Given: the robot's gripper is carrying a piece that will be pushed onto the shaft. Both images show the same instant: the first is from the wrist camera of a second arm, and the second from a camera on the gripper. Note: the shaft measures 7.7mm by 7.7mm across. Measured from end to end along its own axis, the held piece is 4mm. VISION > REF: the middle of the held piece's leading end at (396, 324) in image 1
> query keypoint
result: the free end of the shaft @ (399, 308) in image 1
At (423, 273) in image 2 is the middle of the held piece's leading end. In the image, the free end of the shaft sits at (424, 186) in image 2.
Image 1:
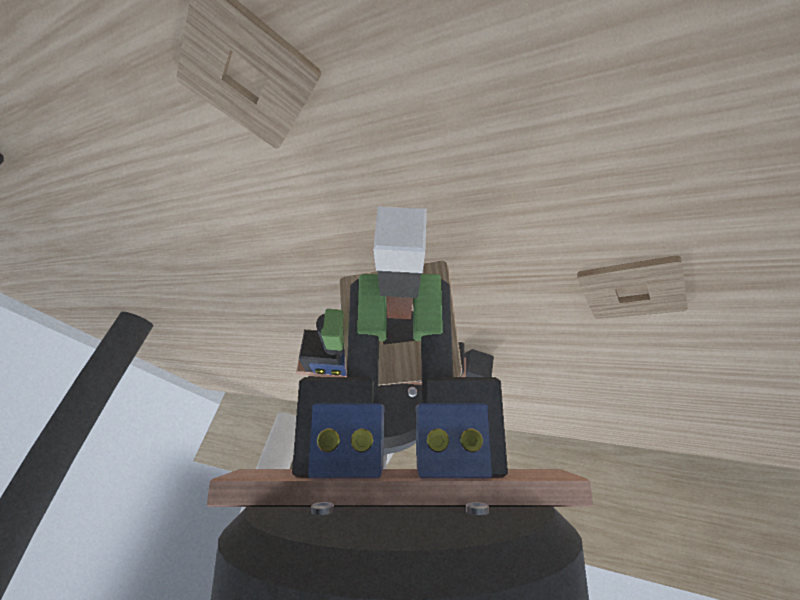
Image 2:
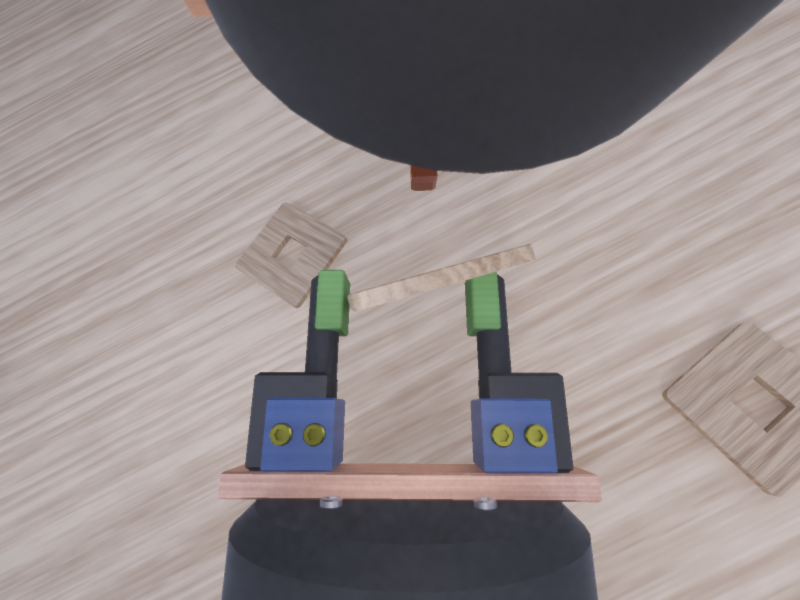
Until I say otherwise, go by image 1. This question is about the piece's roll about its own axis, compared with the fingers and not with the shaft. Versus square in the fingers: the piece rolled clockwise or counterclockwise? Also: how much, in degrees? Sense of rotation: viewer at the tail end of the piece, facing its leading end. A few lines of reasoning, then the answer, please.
Across its leading end, its midline runs from (390, 268) to (402, 383)
Square in the fingers, that would run from (401, 268) to (391, 383)
So it's rolled about 11° clockwise
Answer: clockwise, 11°
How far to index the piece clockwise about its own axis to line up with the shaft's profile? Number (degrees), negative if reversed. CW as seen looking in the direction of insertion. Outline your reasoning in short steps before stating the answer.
Across its leading end, its midline runs from (390, 268) to (402, 383)
Matched to the shaft, that would run from (398, 268) to (394, 383)
So it's rolled about 8° clockwise
Answer: -8
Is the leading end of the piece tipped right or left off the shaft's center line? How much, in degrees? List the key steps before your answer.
Leading end at (396, 324)
10 mm back along its center line: (402, 326)
If it were straight, that would be at (396, 331)
The difference has a component of 5.6 px right
At about 2.32 px/mm, that's 5.6 / 2.32 = 2.4 mm
Its tail end leans asin(2.4 / 10) = 14° that way, so its leading end points left
Answer: left, 14°
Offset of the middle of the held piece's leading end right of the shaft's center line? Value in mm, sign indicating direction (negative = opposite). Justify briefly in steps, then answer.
Leading end at (396, 324), shaft at (399, 308)
Gap along the axis ≈ 26.2 mm
Pushed straight on, it lands at (396, 300)
Its miss has a component of 3.5 px left
Scale that way ≈ 2.95 px/mm
Offset = 3.5 / 2.95 = 1.2 mm
Answer: -1.2
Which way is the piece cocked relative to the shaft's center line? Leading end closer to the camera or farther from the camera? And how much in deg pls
closer, 12°
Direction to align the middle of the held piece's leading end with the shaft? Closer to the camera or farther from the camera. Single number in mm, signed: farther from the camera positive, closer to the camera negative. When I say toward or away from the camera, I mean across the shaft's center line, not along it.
-2.9
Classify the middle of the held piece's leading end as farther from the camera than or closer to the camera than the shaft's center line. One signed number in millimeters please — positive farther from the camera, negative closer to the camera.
2.9
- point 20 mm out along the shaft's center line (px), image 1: (399, 326)
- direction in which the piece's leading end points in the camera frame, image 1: [-0.23, -0.15, -0.96]
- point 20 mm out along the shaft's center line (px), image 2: (427, 250)
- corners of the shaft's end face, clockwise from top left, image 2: (415, 183), (433, 182), (431, 190), (415, 191)
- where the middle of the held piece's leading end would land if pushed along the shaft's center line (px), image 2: (419, 191)
